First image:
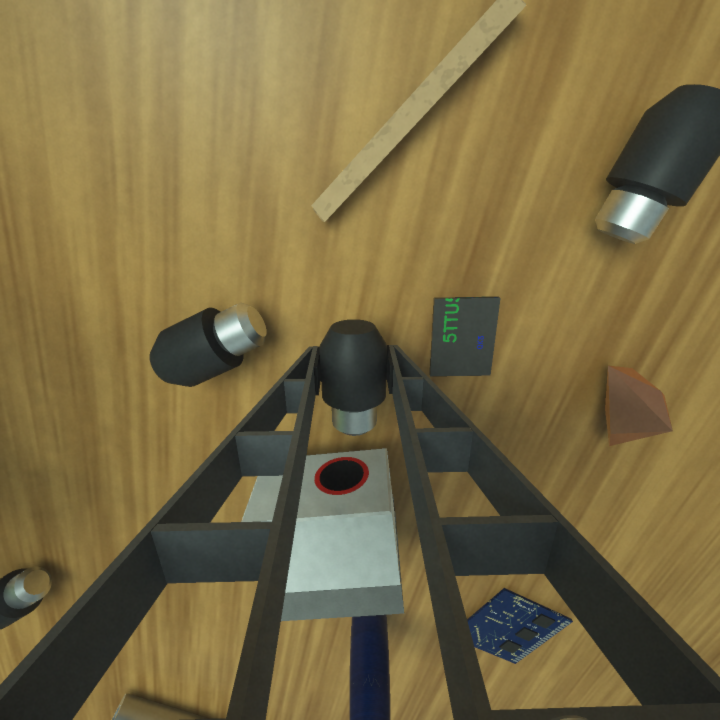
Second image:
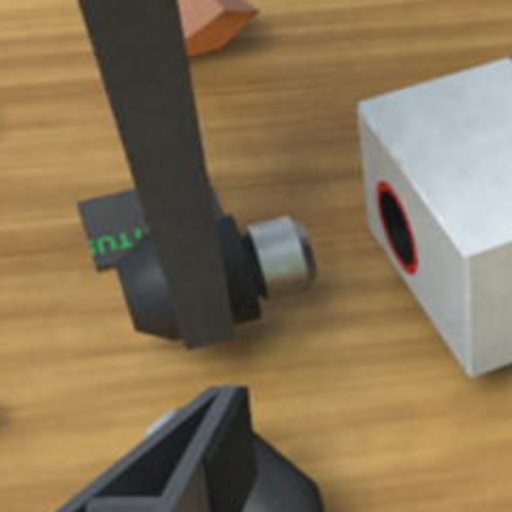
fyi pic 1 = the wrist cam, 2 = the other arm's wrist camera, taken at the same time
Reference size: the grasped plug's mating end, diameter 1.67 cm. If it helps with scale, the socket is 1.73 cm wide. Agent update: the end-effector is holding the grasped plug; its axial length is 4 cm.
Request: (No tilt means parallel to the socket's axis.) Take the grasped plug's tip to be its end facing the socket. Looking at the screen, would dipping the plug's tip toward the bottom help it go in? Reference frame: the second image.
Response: No
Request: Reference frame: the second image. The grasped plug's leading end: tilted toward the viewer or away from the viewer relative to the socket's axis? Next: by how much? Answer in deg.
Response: 5° toward
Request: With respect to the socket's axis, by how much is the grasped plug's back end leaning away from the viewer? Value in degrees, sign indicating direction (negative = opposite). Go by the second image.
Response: 5
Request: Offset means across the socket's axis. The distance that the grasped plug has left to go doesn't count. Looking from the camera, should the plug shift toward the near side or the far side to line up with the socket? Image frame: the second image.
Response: Near side
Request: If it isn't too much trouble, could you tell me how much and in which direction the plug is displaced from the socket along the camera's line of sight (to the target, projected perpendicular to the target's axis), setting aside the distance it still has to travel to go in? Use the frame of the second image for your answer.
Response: 8.8 mm away from the camera
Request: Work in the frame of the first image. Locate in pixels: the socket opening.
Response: [341, 474]
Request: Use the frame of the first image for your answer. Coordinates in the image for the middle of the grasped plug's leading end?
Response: [354, 426]
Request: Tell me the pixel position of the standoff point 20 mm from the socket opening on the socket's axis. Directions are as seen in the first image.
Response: [333, 432]
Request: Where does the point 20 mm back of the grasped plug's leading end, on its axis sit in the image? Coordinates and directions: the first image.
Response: [353, 379]
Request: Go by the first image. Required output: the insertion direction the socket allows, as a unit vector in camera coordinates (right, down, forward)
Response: [0.12, 0.90, 0.42]
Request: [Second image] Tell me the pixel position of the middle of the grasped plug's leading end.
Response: [309, 250]
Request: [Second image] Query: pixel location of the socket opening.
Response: [396, 228]
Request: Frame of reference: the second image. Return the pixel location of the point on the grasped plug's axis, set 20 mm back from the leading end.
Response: [218, 273]
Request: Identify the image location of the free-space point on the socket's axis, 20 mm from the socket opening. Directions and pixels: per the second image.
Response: [310, 256]
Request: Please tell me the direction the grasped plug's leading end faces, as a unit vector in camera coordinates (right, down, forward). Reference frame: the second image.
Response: [0.93, -0.28, 0.26]
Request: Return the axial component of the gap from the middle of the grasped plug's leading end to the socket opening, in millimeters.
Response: 18.0
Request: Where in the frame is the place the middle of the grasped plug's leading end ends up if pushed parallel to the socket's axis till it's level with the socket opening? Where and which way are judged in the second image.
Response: [384, 225]
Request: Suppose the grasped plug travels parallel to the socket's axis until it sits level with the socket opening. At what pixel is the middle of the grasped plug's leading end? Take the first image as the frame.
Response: [360, 464]
